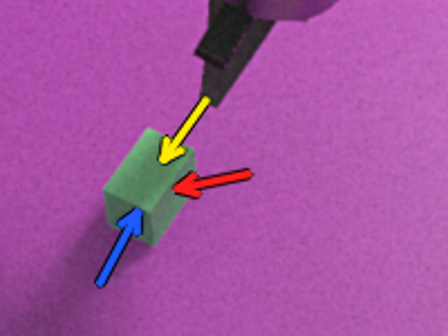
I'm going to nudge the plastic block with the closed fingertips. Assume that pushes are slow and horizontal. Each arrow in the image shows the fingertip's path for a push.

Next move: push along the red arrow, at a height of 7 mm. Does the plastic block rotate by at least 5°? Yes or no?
Yes
